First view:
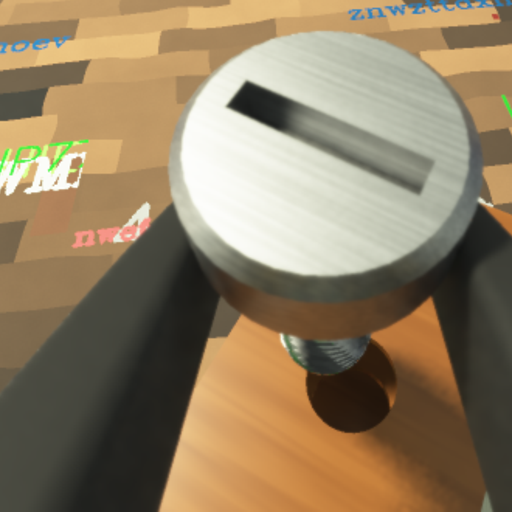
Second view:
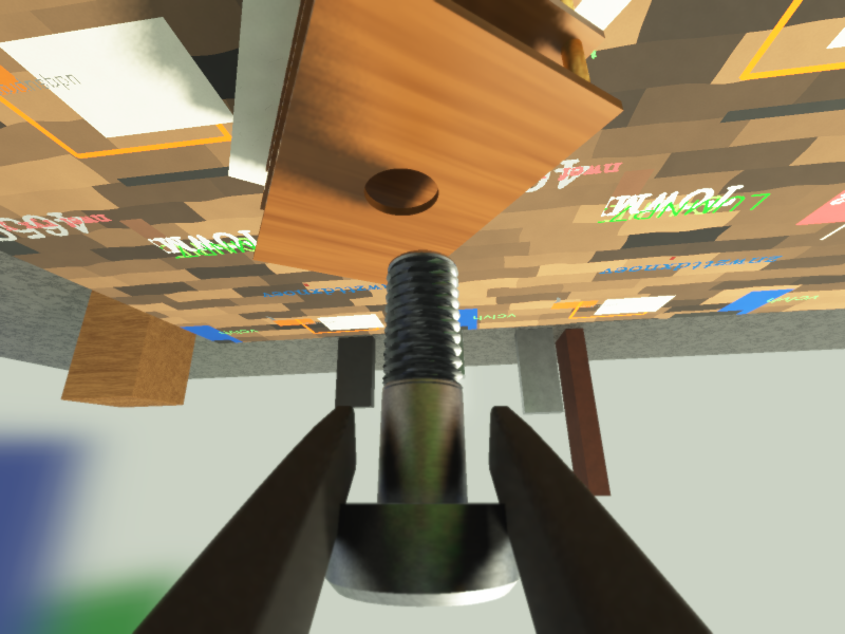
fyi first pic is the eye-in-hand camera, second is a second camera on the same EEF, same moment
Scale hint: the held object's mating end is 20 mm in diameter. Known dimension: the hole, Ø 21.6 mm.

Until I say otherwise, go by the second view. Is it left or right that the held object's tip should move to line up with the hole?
left
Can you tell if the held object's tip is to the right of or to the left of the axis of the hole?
right
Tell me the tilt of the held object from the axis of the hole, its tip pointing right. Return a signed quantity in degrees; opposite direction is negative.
1
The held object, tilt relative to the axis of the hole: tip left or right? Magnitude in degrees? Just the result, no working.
right, 1 degree
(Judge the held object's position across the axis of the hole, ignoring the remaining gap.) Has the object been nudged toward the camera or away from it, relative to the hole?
Away from it
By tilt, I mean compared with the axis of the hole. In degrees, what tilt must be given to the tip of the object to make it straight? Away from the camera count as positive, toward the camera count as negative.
-6°
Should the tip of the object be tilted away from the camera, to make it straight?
No
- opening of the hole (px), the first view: [351, 379]
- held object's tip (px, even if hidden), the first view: [325, 325]
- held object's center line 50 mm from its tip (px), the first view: [325, 220]
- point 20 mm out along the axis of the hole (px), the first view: [352, 346]
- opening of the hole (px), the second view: [401, 194]
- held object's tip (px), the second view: [422, 268]
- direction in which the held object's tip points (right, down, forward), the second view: [0.00, -0.91, 0.42]
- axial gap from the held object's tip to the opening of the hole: 22 mm
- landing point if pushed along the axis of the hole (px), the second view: [420, 201]
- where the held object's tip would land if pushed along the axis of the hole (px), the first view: [327, 364]
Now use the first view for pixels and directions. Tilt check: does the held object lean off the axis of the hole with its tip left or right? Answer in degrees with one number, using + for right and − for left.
-1
